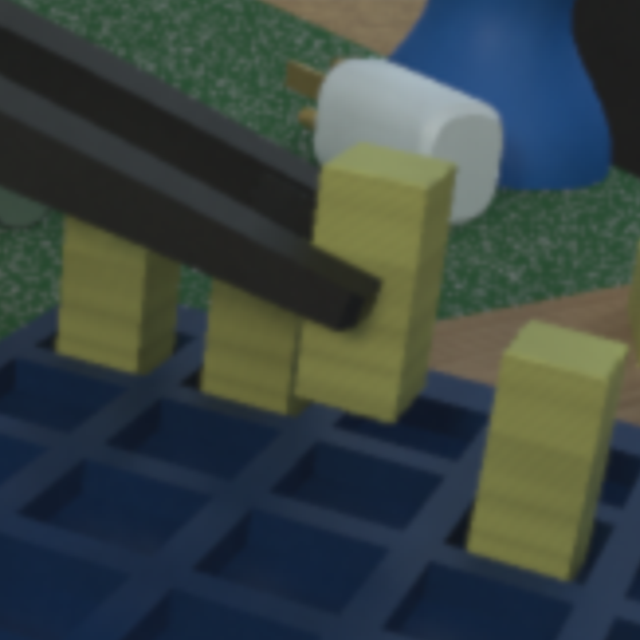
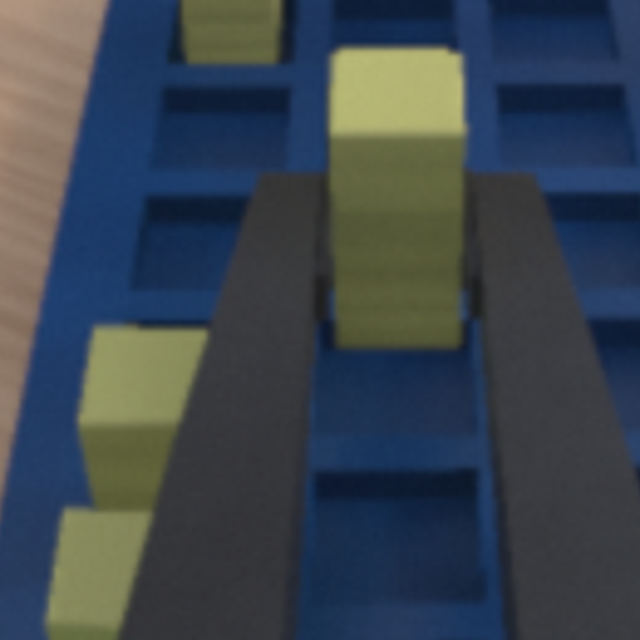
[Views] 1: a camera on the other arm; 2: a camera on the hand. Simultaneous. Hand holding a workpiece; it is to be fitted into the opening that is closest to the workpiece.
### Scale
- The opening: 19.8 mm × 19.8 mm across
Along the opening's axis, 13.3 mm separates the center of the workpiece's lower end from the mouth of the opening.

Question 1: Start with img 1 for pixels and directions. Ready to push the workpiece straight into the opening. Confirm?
Yes. It's lined up and straight, so guide it straight in.

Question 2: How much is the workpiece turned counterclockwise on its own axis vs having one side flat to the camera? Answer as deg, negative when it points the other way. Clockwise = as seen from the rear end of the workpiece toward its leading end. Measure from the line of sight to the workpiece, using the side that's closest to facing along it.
-16

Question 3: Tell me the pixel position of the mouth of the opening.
[359, 483]

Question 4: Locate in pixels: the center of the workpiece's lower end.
[360, 393]

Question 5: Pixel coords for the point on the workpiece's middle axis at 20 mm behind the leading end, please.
[379, 253]

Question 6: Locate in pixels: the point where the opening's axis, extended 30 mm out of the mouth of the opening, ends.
[388, 279]

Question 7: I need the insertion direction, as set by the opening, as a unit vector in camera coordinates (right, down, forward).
[-0.04, 0.89, 0.46]

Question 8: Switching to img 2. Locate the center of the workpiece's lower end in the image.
[397, 308]

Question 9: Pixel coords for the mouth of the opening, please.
[394, 375]

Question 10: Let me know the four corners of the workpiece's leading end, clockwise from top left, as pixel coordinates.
[343, 270], [451, 270], [454, 347], [341, 348]

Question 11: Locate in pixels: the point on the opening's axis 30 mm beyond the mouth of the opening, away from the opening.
[393, 192]

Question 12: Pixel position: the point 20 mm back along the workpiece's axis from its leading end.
[397, 179]

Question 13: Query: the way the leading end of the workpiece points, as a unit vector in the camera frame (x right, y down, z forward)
[0.00, 0.78, 0.63]

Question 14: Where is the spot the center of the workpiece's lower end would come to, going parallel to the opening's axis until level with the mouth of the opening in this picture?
[398, 385]

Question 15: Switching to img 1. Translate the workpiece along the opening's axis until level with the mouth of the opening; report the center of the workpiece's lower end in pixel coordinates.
[347, 482]
